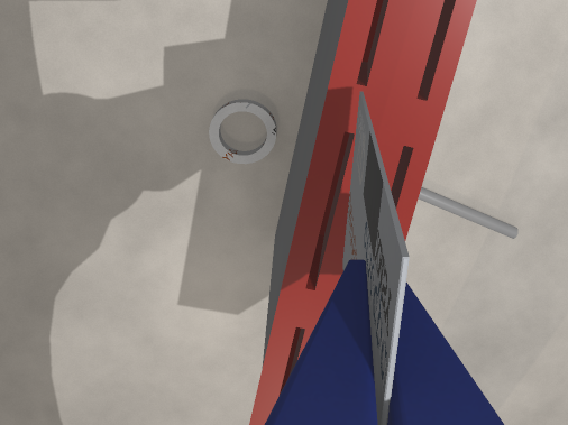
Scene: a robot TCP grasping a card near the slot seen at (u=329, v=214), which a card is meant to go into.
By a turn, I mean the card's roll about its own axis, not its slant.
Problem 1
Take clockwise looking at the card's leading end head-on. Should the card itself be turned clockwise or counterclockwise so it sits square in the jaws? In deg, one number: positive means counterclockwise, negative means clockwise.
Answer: -3
